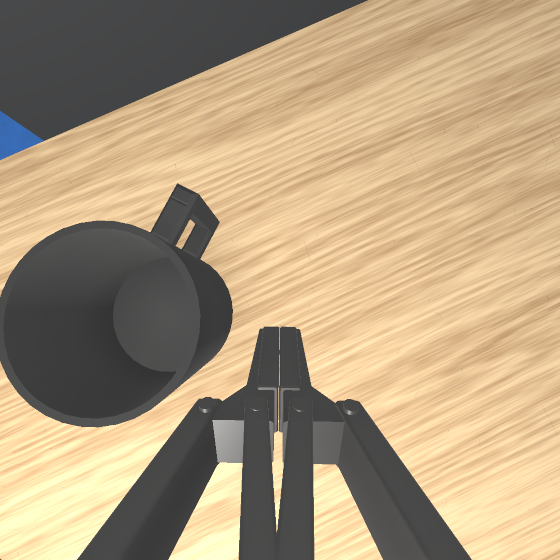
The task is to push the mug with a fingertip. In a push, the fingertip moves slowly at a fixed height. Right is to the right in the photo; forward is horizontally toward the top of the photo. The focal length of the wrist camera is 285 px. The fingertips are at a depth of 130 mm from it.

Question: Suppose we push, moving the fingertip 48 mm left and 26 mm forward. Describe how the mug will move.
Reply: It slides, and turns counterclockwise by about 5° (seen from above).

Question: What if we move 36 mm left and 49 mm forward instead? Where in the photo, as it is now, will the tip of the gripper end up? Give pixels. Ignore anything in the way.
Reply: (202, 241)

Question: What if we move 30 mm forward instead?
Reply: (279, 280)

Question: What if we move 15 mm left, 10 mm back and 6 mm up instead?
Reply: (243, 372)

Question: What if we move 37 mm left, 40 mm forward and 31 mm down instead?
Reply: (215, 267)
